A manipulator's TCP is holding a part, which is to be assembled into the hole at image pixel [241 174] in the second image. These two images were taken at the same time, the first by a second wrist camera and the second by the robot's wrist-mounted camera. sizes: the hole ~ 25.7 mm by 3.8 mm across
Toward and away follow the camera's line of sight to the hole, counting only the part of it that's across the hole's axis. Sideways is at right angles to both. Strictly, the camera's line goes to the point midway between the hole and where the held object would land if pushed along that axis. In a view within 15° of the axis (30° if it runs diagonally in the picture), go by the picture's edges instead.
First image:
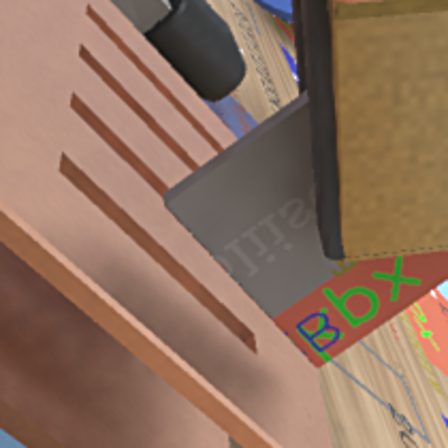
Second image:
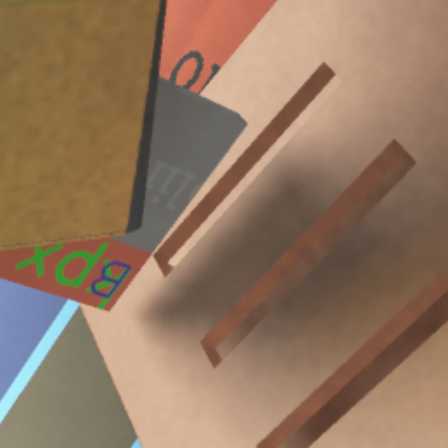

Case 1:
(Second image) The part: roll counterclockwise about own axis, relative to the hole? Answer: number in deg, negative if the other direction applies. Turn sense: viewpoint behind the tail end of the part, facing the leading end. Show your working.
Across its leading end, its midline runs from (106, 306) to (244, 118)
Matched to the hole, that would run from (104, 302) to (247, 122)
So it's rolled about 3° counterclockwise
=> +3

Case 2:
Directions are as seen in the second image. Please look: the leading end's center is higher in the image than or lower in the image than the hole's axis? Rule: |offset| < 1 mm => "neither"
Lower

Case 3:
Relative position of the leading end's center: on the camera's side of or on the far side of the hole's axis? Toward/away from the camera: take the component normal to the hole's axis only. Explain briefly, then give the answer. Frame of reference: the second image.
The second image: leading end at (172, 217), hole at (241, 174)
The first image: leading end at (244, 287), hole at (165, 259)
Let g be the gap along the axis, d the offset away from the second image's camera, and s the offset downward in the second image
s ≈ 6.9 mm
In the second image it looks 3.7 mm out along the axis: 0.77 g + 0.64 d - 0.03 s = 3.7
In the first image it looks 4.1 mm out along the axis: 0.94 g - 0.25 d + 0.23 s = 4.1
Solving: g = 3.3 mm, d = 2.2 mm
=> Far side

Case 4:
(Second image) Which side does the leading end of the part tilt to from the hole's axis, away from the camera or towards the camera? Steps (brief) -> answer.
If it were straight, the part would be seen about 52° from end-on
It's seen about 50° from end-on
Its tail end leans 52 - 50 = 2° towards the camera, so its leading end points away from the camera
=> Away
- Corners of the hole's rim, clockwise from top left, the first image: (61, 151), (254, 334), (257, 356), (58, 171)
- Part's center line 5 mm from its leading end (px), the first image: (286, 257)
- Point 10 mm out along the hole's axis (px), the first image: (250, 195)
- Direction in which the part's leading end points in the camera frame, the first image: [-0.82, 0.56, 0.12]
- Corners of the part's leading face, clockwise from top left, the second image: (239, 113), (249, 124), (110, 312), (103, 299)
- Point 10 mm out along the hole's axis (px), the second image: (169, 134)
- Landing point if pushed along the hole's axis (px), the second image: (194, 228)
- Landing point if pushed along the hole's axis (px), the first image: (217, 307)
